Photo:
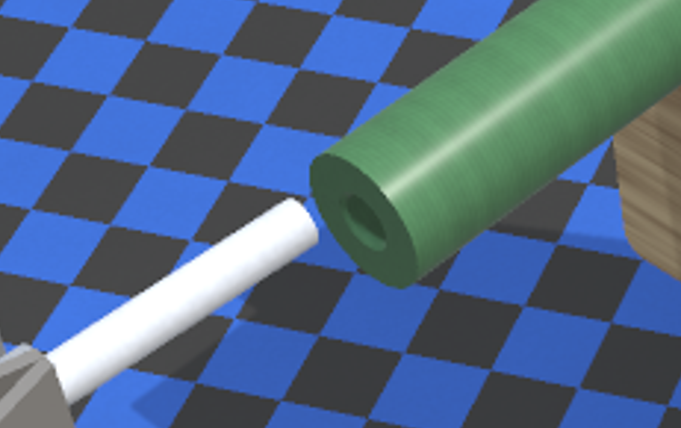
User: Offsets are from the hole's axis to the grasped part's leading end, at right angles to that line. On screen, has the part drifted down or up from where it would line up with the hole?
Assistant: Up
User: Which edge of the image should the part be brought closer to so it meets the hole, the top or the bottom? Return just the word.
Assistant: bottom
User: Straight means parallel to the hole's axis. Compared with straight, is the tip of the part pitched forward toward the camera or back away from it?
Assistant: The tip is pitched forward toward the camera.
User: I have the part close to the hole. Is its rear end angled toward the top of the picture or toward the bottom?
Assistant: Top
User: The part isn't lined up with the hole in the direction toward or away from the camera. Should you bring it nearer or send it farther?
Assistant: Nearer
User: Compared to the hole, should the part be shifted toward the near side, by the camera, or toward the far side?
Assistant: Toward the near side, 1.6 mm.
